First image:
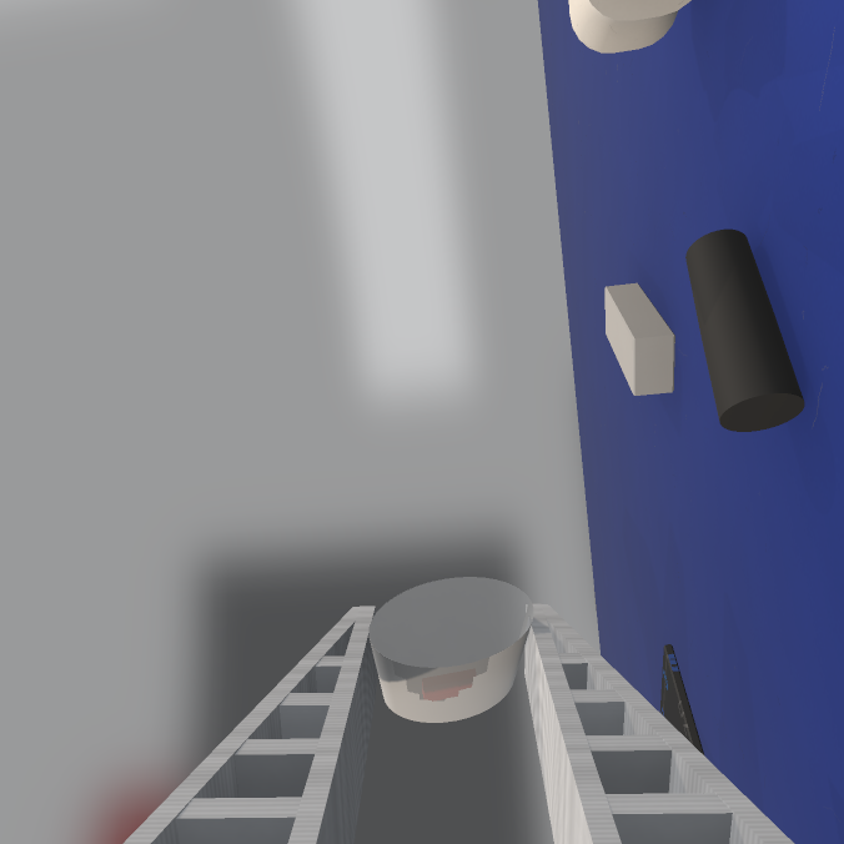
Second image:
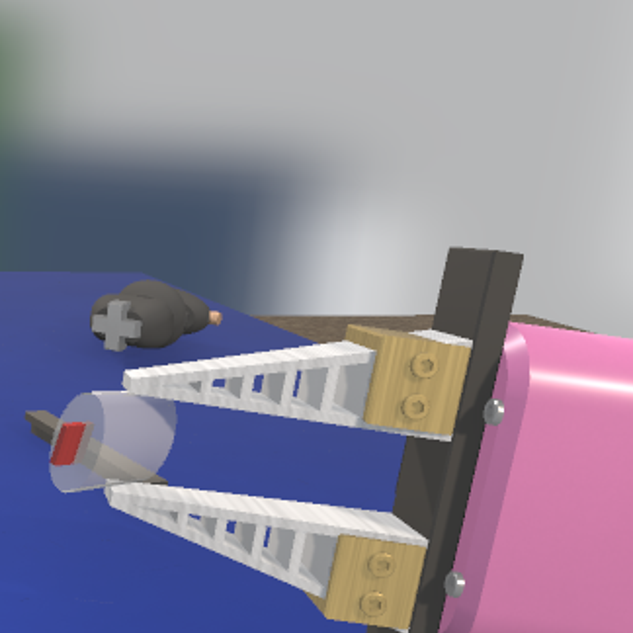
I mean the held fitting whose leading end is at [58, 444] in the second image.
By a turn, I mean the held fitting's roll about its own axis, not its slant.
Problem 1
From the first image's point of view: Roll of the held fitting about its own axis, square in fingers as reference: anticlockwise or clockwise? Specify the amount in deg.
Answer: anticlockwise, 10°
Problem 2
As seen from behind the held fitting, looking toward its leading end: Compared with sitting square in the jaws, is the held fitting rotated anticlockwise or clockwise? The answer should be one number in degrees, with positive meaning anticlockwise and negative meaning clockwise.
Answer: 10
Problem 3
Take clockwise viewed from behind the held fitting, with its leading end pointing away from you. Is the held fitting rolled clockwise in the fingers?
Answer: no
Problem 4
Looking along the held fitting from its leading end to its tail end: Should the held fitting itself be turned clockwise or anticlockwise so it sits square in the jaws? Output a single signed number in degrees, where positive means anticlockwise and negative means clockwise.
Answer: 10
